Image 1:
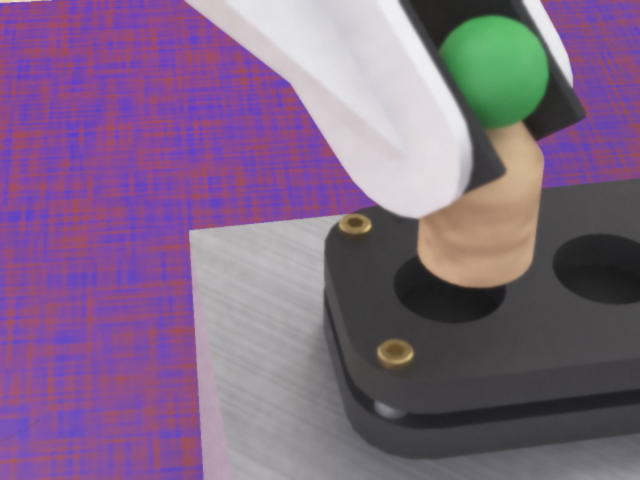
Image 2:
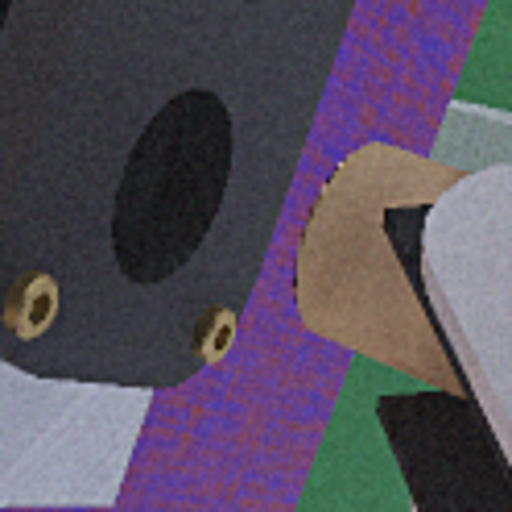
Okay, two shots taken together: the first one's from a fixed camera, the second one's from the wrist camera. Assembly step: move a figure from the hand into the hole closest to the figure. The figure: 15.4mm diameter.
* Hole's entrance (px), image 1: [449, 285]
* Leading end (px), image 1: [474, 252]
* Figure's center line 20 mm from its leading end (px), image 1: [485, 130]
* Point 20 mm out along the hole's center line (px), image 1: [459, 172]
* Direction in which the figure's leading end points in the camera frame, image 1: [-0.01, 0.78, 0.62]
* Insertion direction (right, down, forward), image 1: [-0.01, 0.78, 0.63]
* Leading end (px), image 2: [344, 236]
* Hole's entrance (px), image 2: [174, 187]
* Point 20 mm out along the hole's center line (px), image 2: [410, 281]
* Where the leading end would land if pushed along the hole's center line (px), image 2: [219, 186]
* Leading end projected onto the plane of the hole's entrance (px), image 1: [468, 316]
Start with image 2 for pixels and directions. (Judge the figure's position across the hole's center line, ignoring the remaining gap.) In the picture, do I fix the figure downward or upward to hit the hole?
Fix it downward in the picture.
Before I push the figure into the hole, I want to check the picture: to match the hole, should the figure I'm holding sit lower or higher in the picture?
lower
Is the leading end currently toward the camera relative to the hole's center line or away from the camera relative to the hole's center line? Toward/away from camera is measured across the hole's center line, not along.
Away
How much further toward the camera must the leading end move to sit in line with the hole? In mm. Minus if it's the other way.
+6.8
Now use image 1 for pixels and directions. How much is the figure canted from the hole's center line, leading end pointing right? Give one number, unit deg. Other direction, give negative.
0
